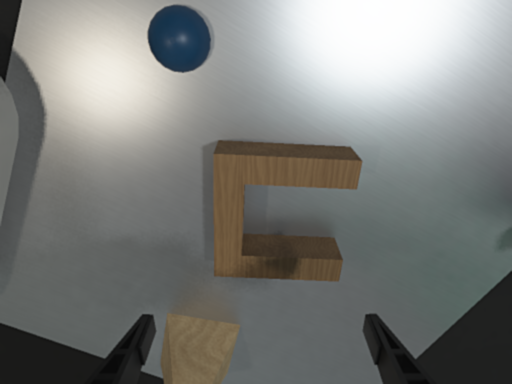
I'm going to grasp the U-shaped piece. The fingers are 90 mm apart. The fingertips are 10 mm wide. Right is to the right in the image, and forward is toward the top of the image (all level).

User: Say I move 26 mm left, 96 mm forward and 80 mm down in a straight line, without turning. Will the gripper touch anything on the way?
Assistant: No.
